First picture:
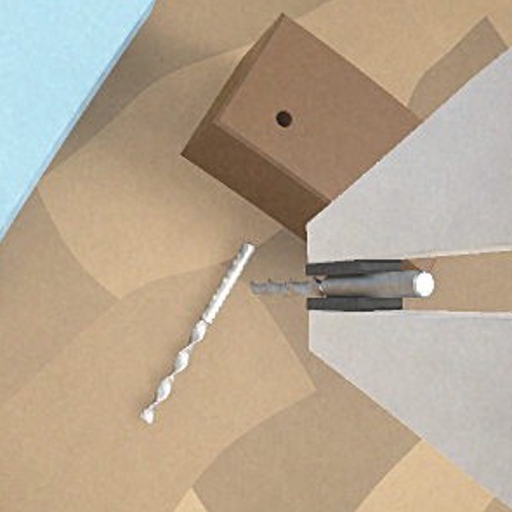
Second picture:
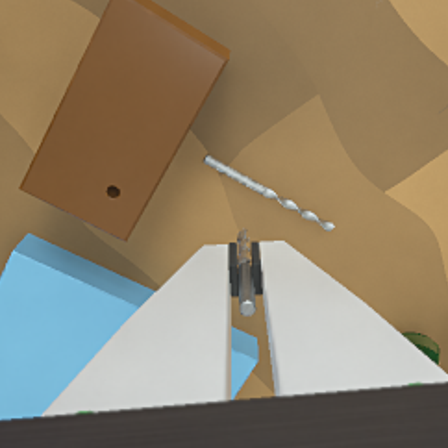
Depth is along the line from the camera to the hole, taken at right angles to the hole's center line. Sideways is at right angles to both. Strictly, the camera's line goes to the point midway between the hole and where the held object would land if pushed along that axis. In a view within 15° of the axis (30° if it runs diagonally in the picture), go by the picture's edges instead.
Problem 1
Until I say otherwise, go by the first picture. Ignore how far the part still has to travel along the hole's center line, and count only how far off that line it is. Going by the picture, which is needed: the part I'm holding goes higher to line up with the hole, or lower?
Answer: higher

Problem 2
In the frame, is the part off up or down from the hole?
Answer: down

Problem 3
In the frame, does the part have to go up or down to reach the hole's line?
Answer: It has to go up in the frame.

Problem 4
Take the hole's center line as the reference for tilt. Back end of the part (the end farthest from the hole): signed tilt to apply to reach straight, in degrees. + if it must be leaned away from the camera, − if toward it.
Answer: -4°

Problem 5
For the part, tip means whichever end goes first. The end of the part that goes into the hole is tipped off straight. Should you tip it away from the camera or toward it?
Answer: away

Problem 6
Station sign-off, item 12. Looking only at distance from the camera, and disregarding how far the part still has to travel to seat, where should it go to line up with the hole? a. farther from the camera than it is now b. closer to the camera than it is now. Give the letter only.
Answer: a

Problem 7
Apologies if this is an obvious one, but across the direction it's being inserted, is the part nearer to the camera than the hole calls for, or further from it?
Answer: nearer

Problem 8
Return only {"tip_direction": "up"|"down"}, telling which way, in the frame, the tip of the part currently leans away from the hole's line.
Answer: {"tip_direction": "up"}
